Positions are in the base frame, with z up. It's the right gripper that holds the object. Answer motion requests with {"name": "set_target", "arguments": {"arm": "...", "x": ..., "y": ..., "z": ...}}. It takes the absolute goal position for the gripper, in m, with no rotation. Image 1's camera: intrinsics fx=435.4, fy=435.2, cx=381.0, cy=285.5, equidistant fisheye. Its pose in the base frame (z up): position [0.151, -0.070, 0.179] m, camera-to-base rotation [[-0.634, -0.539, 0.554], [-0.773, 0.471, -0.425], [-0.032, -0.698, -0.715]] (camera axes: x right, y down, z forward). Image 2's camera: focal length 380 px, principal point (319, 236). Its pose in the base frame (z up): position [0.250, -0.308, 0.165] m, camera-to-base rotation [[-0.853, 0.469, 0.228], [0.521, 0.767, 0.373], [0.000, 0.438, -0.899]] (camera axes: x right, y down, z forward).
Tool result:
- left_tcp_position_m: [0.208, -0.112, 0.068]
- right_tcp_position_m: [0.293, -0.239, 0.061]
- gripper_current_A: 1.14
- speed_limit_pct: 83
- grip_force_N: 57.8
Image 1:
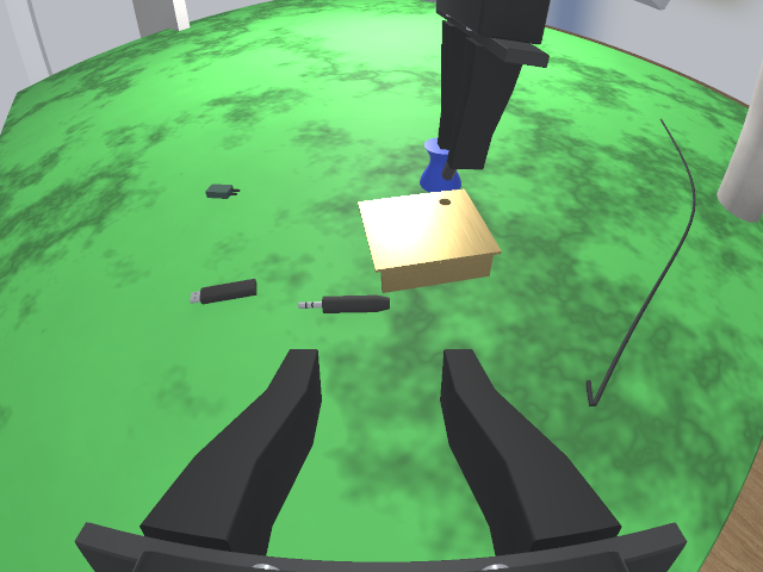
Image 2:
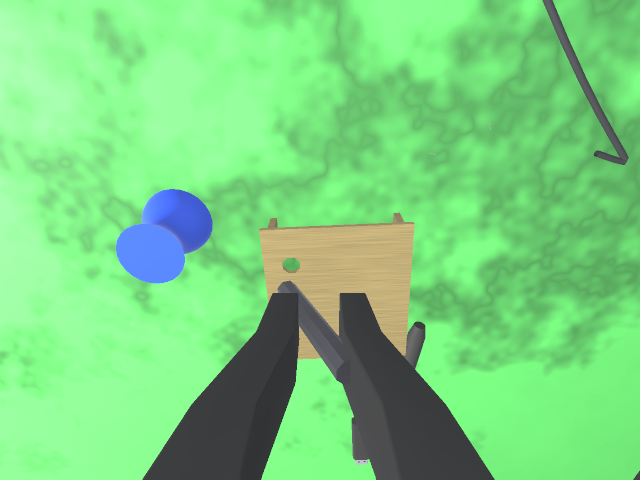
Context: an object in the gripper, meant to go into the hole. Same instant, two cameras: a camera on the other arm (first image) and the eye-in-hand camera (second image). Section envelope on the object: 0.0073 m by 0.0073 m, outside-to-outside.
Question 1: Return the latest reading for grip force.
57.8 N

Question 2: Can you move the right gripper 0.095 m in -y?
{"name": "set_target", "arguments": {"arm": "right", "x": 0.293, "y": -0.334, "z": 0.061}}
